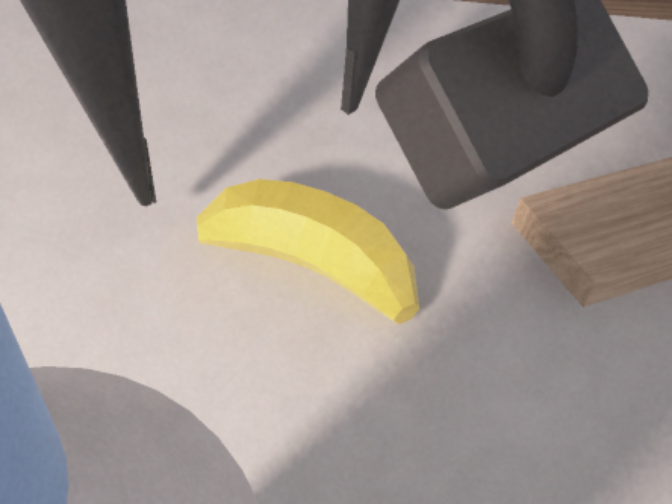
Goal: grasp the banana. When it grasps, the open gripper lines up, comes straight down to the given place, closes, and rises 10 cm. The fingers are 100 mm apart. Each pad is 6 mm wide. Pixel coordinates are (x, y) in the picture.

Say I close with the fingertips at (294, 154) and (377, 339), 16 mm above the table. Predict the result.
It slips out of the fingers as they lift.
